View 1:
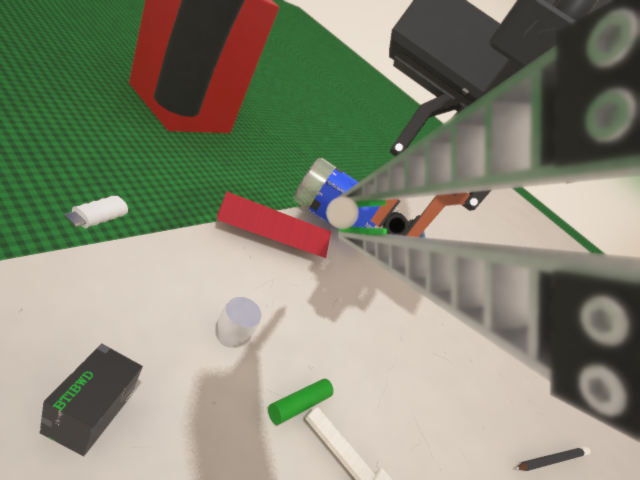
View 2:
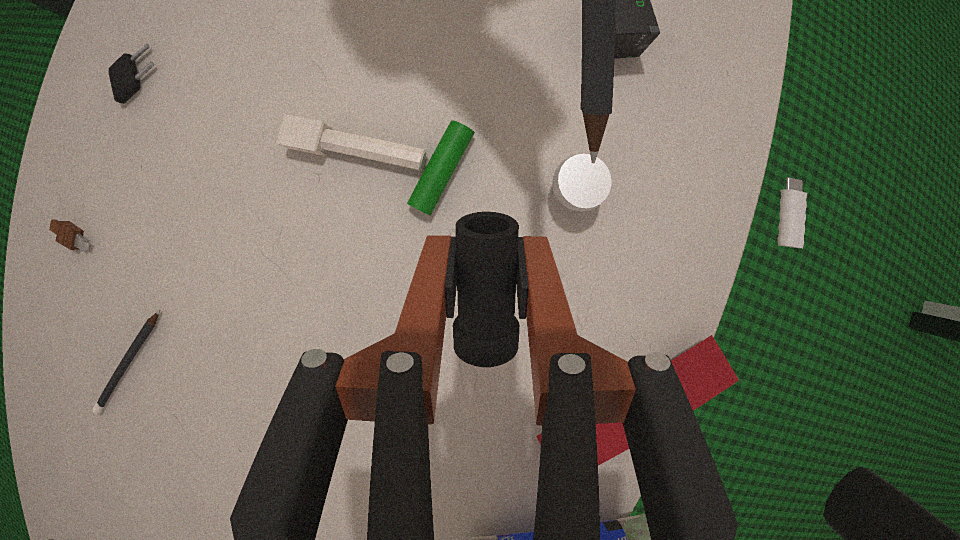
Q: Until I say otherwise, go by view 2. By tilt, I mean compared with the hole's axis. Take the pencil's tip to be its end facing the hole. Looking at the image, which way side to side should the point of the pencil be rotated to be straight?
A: Left
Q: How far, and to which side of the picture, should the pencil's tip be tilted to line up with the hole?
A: 2.1° to the left
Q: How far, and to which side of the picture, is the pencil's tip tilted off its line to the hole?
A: 2.1° to the right
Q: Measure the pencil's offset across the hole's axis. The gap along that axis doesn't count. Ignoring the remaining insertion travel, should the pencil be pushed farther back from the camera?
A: No.
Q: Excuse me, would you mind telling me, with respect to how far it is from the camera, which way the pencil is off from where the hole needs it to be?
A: Too far from the camera
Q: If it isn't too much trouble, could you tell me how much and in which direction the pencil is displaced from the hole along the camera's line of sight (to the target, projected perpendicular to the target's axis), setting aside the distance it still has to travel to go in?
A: 19.7 mm away from the camera
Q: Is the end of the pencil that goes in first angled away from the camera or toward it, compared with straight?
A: away
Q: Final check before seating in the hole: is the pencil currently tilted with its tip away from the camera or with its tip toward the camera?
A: It is tilted with its tip 4.4° away from the camera.
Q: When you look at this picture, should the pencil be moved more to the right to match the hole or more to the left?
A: left
